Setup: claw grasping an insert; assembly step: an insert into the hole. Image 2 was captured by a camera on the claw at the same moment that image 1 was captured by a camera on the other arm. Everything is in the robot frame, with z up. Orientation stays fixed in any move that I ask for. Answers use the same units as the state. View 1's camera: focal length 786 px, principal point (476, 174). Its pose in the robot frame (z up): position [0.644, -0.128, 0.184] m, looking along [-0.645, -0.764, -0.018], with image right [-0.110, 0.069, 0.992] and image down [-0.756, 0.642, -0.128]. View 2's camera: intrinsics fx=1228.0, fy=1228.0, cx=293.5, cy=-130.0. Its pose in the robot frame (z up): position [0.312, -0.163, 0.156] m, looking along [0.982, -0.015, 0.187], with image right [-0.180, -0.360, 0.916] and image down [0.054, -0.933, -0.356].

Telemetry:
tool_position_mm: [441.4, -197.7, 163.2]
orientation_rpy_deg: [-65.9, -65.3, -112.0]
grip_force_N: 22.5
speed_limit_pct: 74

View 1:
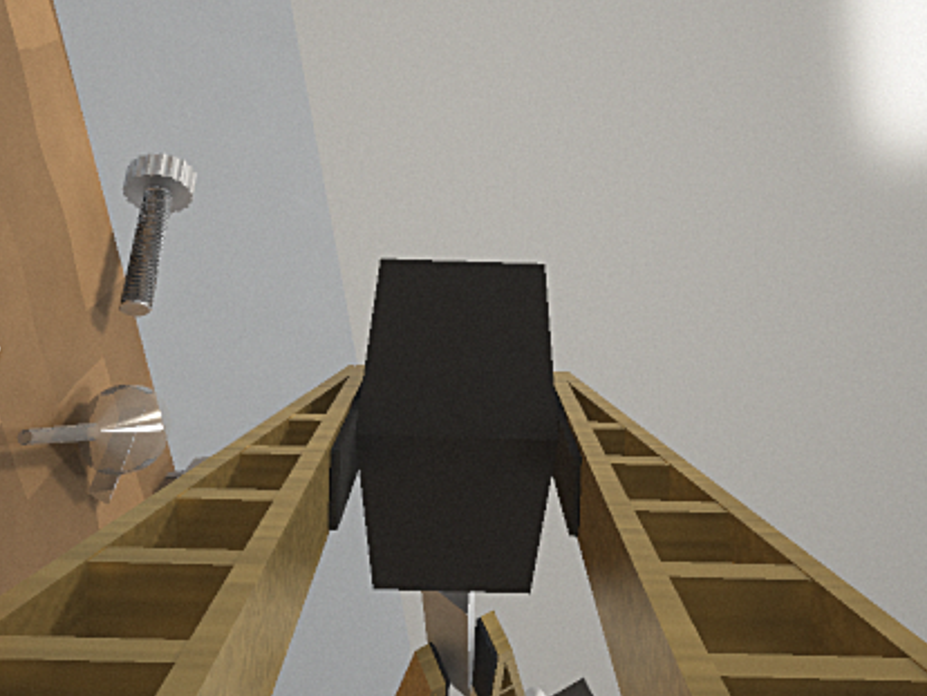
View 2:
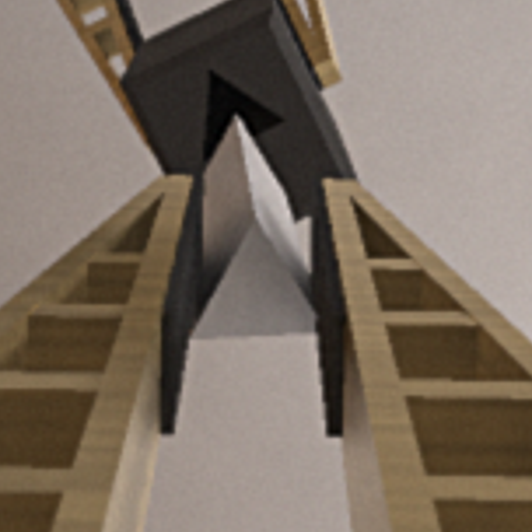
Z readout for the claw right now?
163.2 mm
